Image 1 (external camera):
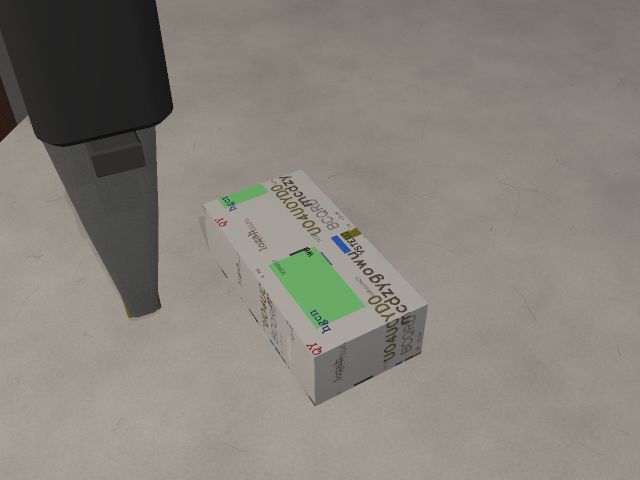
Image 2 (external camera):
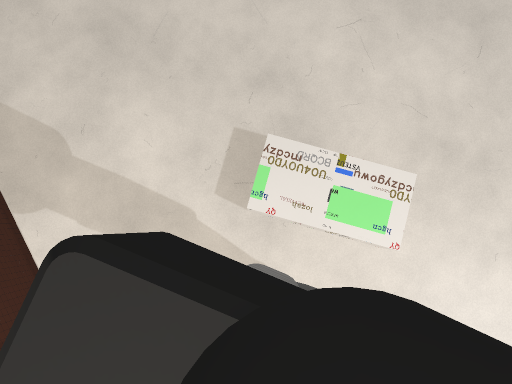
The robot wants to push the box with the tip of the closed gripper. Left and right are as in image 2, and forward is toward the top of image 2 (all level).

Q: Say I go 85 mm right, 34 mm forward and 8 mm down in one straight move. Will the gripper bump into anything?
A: Yes
